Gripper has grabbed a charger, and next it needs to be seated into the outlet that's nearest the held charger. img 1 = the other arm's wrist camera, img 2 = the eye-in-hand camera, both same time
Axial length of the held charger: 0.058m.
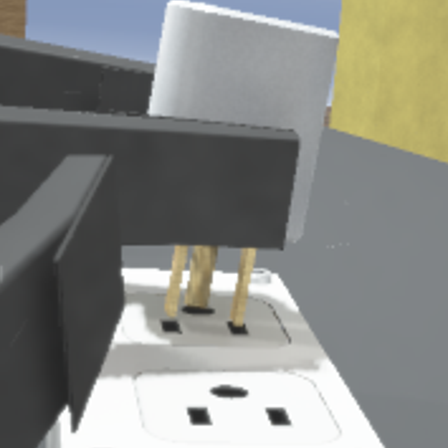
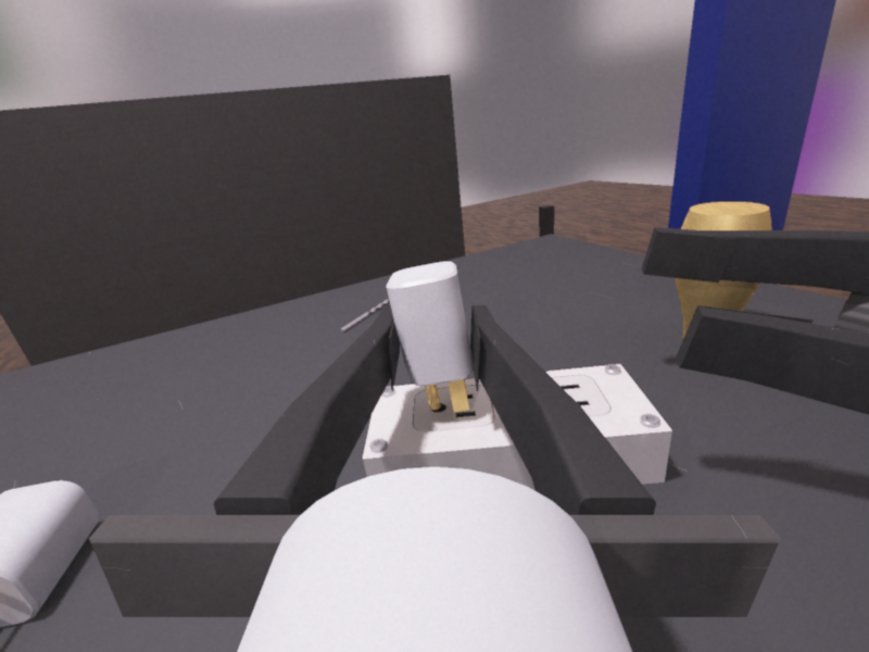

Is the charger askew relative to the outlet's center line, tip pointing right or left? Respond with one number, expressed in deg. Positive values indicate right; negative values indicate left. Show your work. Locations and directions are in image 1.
Tip at (199, 312)
50 mm back along its center line: (246, 56)
If it were straight, that would be at (219, 54)
The difference has a component of 26.8 px right
At about 5.39 px/mm, that's 26.8 / 5.39 = 5.0 mm
Its upper end leans asin(5.0 / 50) = 6° that way, so its tip points left
Answer: -6
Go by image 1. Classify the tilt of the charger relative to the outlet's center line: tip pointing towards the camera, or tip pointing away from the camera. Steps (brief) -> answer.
If it were straight, the charger would be seen about 73° from end-on
It's seen about 79° from end-on
Its upper end leans 79 - 73 = 6° away from the camera, so its tip points towards the camera
Answer: Towards
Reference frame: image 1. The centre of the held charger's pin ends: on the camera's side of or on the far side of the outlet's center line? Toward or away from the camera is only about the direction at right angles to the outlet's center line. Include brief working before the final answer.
Image 1: tip at (199, 312), outlet at (201, 319)
Image 2: tip at (449, 405), outlet at (452, 406)
Let g be the gap along the axis, d the offset away from image 1's camera, and s the offset to the right in image 1
s ≈ -0.5 mm
In image 1 it looks 1.2 mm out along the axis: 0.96 g + 0.29 d = 1.2
In image 2 it looks -1.4 mm across the axis (right is positive): -0.99 d + 0.17 s = -1.4
Solving: g = 0.8 mm, d = 1.3 mm
Answer: Far side
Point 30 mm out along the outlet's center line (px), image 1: (213, 166)
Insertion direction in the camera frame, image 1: [-0.11, 0.96, 0.24]
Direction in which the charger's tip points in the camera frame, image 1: [-0.19, 0.97, 0.14]
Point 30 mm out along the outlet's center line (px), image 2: (445, 343)
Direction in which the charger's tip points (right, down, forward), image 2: [0.19, 0.93, 0.32]
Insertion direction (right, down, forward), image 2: [0.11, 0.89, 0.43]
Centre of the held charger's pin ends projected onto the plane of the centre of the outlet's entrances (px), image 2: (449, 407)
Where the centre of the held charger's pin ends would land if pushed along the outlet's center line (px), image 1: (199, 317)
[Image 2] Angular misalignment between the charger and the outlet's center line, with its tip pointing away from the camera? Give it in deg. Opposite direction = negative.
-7
